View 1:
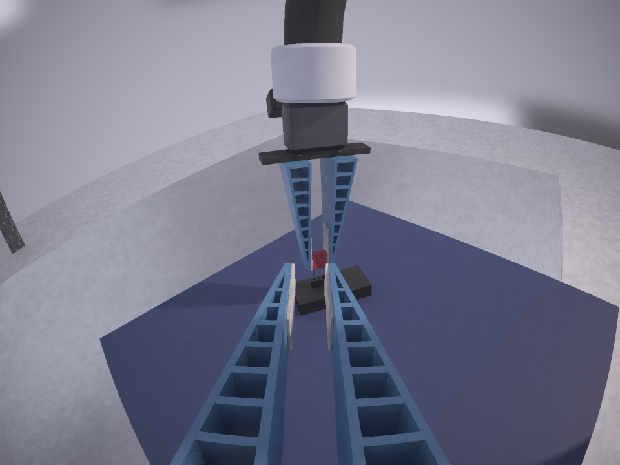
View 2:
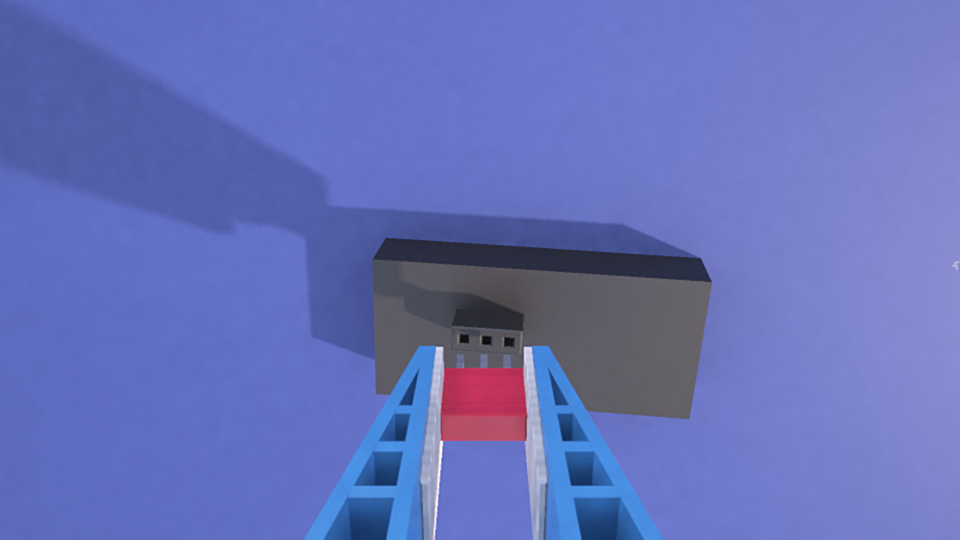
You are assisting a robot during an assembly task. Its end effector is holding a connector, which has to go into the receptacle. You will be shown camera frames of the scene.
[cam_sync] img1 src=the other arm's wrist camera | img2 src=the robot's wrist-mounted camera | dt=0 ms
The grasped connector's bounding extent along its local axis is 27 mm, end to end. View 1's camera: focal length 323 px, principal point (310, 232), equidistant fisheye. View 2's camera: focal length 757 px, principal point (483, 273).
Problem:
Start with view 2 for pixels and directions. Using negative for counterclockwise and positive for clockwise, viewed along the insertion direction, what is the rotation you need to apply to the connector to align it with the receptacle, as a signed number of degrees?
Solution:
+1.9°
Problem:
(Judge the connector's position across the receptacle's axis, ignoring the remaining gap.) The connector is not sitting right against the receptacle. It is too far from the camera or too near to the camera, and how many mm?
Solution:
Too far from the camera, by 1.1 mm.
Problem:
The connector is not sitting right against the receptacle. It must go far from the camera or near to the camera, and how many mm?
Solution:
Near to the camera, by 1.1 mm.
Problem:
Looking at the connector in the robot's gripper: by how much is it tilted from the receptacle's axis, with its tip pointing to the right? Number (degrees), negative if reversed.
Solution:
-5.4
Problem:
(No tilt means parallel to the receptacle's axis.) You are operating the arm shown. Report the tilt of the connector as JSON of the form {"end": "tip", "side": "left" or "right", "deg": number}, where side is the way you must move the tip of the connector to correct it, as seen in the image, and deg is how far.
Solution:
{"end": "tip", "side": "right", "deg": 5.4}
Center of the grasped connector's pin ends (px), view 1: (318, 274)
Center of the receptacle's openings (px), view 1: (318, 277)
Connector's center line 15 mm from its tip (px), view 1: (318, 262)
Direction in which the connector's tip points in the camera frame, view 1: [0.03, 0.86, 0.50]
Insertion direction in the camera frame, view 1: [0.12, 0.85, 0.52]
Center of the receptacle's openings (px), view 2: (486, 341)
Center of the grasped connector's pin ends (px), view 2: (483, 357)
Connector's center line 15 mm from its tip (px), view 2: (483, 394)
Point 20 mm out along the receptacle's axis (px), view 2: (477, 387)
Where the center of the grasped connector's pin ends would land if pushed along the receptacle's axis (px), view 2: (486, 345)
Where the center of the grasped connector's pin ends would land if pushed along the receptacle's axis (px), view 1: (318, 278)
